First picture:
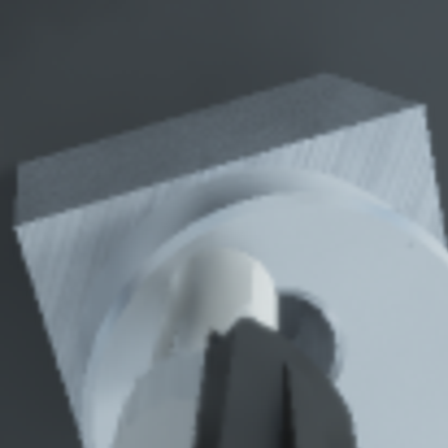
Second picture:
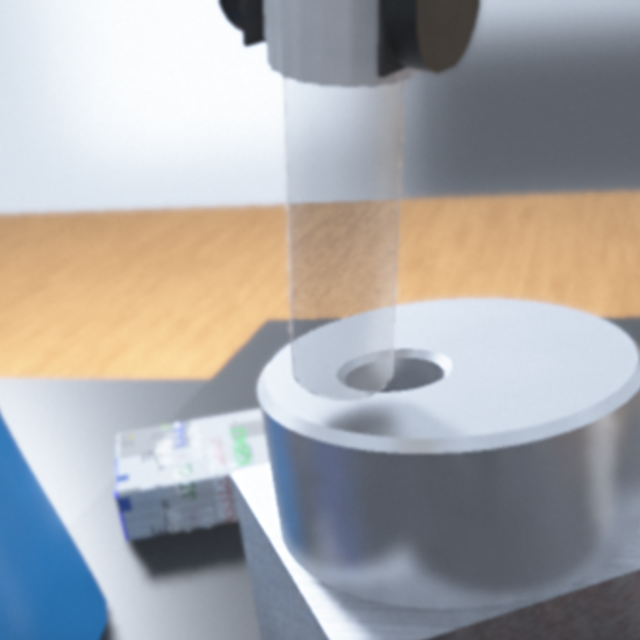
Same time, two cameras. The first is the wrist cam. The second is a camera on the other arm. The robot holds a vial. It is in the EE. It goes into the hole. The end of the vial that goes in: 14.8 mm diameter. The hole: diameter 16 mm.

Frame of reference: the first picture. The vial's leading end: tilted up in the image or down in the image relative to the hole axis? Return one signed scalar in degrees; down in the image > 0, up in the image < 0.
-6
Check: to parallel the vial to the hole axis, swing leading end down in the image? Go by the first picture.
Yes
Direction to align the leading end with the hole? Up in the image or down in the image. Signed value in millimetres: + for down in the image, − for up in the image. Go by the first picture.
8.5
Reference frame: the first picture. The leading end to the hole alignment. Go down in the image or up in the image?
Down
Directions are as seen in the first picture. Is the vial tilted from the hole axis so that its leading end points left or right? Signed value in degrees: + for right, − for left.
10
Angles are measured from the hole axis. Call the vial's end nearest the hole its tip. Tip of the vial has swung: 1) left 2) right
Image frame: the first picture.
2
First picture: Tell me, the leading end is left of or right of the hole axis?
Left
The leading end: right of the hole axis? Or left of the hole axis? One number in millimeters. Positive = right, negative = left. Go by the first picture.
-9.5
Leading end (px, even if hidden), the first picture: (221, 300)
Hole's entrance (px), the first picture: (282, 353)
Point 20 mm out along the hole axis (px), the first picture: (309, 393)
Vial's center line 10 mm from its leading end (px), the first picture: (218, 325)
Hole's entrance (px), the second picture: (394, 369)
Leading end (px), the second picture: (342, 376)
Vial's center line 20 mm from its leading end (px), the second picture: (343, 248)
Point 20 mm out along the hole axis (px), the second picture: (382, 243)
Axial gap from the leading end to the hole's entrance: 3.7 mm
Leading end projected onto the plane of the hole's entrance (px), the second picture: (345, 399)
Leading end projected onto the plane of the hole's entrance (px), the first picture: (217, 294)
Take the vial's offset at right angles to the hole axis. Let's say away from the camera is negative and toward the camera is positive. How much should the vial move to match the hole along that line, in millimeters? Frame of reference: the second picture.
-10.0 mm
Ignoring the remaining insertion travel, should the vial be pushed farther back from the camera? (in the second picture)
Yes.
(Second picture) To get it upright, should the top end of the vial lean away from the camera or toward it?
away
